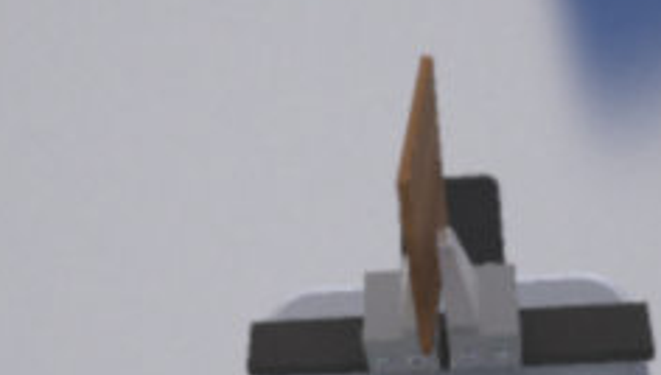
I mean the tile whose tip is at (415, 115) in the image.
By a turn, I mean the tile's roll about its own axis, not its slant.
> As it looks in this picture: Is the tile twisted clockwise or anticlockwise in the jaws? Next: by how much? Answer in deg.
9.1 degrees clockwise
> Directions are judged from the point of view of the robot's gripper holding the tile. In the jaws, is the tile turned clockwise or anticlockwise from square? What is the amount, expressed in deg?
9.1 degrees anticlockwise
